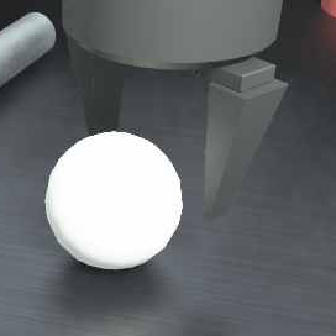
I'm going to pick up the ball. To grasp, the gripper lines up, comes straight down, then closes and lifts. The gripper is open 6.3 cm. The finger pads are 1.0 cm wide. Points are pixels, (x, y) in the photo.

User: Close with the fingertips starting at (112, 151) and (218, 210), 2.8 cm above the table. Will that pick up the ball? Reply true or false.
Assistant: false
